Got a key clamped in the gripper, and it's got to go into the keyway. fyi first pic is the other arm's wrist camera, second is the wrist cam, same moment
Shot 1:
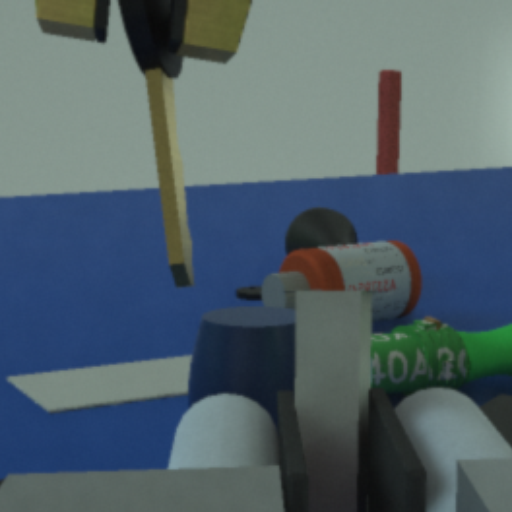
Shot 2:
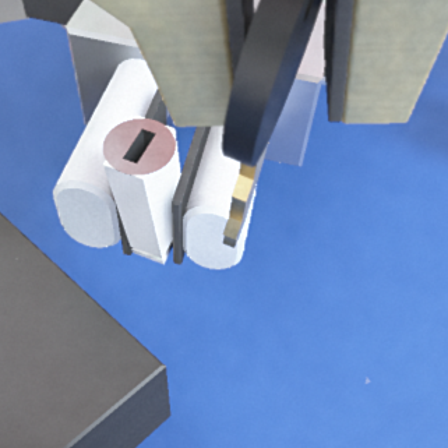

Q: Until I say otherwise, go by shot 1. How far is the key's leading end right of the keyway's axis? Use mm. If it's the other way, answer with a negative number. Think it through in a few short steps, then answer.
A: Tip at [185, 286], keyway at [335, 292]
Gap along the axis ≈ 0.8 mm
Pushed straight in, it lands at [185, 292]
Its miss has a component of 149.5 px left
Scale that way ≈ 7.76 px/mm
Offset = 149.5 / 7.76 = 19.3 mm
Answer: -19.3
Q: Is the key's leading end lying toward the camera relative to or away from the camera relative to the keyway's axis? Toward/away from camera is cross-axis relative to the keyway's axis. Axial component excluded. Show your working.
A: Shot 1: tip at [185, 286], keyway at [335, 292]
Shot 2: tip at [230, 241], keyway at [139, 146]
Let g be the gap along the axis, d the offset away from shot 1's camera, and s the offset to the right in shot 1
s ≈ -19.3 mm
In shot 1 it looks 0.5 mm out along the axis: 1.0 g - 0.02 d = 0.5
In shot 2 it looks -16.8 mm out along the axis: 0.65 g - 0.69 d + 0.32 s = -16.8
Solving: g = 0.8 mm, d = 16.2 mm
Answer: away
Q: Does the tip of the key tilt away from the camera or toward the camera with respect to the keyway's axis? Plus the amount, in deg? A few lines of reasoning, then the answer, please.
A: Tip at [185, 286]
30 mm back along its center line: [157, 58]
If it were straight, that would be at [184, 57]
The difference has a component of 0.4 px away from the camera
At about 1.84 px/mm, that's 0.4 / 1.84 = 0.2 mm
Its back end leans asin(0.2 / 30) = 0° that way
Answer: 0 degrees
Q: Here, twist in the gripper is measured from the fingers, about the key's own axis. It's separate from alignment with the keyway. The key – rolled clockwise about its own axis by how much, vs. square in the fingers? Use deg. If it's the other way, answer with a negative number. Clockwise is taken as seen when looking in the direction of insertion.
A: 19
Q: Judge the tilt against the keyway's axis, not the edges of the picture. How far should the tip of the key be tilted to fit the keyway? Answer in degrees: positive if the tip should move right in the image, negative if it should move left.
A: -7°
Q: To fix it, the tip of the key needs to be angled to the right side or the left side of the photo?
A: It needs to be angled to the left side.
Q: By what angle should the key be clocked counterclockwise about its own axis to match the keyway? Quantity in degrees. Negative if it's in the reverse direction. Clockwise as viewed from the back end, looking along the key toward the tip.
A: -2
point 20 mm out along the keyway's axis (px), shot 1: [338, 122]
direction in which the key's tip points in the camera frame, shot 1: [0.11, 0.99, 0.13]
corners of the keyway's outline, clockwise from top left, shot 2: [142, 128], [156, 133], [137, 164], [122, 158]
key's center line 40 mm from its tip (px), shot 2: [283, 38]
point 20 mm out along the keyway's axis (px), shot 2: [118, 52]
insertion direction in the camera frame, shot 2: [-0.08, 0.44, 0.90]
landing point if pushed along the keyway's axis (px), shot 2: [230, 243]
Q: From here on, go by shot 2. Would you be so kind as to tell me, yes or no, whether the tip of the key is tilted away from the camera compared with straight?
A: Yes
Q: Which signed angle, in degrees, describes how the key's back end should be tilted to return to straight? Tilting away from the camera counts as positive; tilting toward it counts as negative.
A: +3°
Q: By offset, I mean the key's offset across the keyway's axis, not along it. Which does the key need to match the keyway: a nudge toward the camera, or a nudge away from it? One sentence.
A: It needs a nudge away from the camera.
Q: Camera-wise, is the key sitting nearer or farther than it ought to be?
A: nearer
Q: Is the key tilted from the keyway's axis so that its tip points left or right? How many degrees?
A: left, 6 degrees
